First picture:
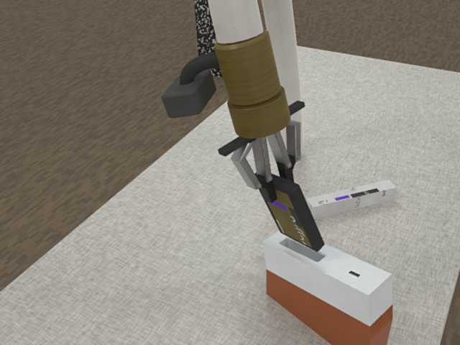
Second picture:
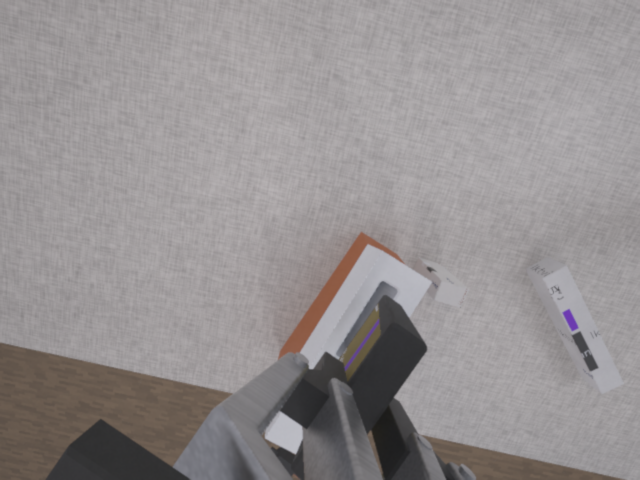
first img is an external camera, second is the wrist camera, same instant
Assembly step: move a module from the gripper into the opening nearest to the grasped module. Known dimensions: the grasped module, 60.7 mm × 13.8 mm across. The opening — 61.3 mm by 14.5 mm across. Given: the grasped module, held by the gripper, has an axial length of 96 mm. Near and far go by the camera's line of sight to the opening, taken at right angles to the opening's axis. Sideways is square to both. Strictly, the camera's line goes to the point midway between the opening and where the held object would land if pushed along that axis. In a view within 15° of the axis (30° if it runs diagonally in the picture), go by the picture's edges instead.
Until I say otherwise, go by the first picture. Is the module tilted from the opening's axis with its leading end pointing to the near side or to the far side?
Far side
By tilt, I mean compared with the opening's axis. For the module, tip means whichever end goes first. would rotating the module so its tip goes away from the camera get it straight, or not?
no
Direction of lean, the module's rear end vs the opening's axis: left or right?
Left
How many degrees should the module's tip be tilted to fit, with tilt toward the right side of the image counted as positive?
-13°
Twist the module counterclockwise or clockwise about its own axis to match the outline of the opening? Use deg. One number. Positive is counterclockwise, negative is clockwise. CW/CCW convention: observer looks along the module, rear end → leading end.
3
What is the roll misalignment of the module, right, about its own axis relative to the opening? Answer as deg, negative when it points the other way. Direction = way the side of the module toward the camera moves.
-3
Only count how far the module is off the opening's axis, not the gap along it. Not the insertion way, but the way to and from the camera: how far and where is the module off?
5.8 mm too close to the camera
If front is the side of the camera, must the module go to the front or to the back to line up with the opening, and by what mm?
To the back, 5.8 mm.
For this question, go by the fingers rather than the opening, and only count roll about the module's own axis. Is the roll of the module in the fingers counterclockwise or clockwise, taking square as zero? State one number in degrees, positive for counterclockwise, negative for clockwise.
0
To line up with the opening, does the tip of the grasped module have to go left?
Yes
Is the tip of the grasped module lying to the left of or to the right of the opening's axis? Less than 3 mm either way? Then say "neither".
neither
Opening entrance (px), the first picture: (301, 248)
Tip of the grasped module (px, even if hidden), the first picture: (302, 238)
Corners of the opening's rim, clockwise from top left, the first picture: (278, 242), (286, 236), (325, 255), (317, 261)
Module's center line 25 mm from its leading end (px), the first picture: (295, 224)
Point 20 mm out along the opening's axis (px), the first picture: (299, 234)
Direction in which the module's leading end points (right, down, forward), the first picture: [0.38, 0.71, 0.59]
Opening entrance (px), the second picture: (367, 323)
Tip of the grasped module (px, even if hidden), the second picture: (366, 339)
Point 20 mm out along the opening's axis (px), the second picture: (374, 334)
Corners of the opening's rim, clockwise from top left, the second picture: (382, 280), (399, 290), (352, 365), (334, 355)
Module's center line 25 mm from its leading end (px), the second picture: (364, 350)
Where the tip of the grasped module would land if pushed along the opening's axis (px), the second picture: (359, 328)
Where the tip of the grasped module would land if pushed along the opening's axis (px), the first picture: (303, 251)
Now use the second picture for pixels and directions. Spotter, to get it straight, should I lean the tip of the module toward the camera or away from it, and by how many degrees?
Toward the camera, 16°
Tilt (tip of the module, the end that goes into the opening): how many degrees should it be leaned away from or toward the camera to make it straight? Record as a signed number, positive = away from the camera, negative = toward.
-16°
